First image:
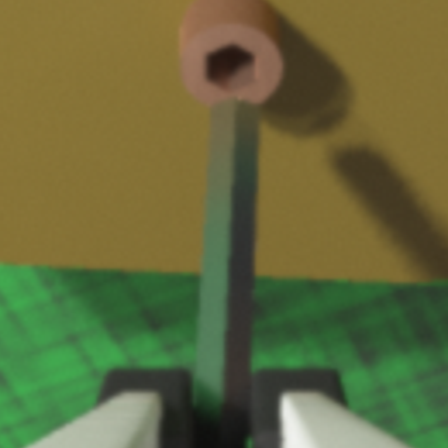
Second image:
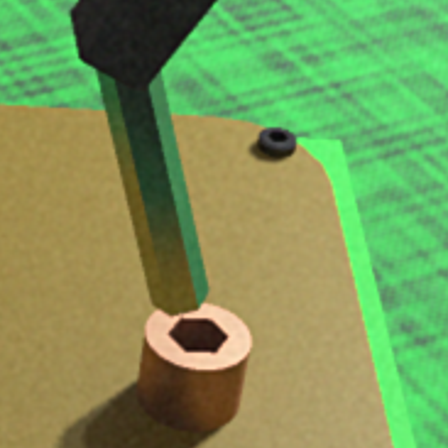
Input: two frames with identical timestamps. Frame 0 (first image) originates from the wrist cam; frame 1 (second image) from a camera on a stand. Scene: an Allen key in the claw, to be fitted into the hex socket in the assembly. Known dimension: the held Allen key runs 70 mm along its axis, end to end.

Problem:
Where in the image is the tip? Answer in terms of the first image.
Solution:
(236, 112)

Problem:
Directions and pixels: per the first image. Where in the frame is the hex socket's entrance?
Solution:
(231, 68)

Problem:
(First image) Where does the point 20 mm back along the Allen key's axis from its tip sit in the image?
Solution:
(228, 280)

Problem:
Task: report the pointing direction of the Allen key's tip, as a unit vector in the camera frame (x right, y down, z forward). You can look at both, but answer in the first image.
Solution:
[0.04, -0.80, 0.60]

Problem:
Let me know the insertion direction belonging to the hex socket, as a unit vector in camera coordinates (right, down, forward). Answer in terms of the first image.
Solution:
[0.00, -0.58, 0.81]

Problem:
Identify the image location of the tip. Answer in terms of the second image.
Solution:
(181, 300)

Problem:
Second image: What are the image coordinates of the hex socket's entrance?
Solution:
(198, 335)

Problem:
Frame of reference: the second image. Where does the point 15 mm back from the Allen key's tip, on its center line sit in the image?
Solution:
(151, 171)

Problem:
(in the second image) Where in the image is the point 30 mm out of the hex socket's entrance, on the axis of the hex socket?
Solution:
(242, 69)

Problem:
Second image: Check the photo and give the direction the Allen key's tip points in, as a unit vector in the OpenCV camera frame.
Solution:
[0.19, 0.81, 0.56]

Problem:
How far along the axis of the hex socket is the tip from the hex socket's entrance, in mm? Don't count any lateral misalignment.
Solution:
4.5 mm

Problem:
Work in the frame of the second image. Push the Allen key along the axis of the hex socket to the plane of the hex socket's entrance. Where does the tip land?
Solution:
(175, 338)

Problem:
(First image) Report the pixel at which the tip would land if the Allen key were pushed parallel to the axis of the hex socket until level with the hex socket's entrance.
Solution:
(235, 87)

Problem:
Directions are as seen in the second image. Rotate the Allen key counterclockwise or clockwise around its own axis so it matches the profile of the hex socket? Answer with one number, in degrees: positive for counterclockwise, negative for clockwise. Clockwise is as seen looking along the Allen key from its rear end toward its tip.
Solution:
-3

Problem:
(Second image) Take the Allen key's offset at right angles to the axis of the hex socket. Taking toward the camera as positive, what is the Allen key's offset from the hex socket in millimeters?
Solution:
1.0 mm

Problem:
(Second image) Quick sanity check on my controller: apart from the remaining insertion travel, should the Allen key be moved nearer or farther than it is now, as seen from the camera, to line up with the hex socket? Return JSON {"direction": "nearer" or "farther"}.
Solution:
{"direction": "farther"}

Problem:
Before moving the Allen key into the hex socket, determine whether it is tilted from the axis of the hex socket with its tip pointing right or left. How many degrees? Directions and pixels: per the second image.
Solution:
Right, 17°

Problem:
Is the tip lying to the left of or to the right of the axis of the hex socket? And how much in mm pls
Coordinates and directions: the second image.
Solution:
Left, 2.1 mm

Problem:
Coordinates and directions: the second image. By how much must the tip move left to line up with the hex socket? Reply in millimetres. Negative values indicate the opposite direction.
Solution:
-2.1
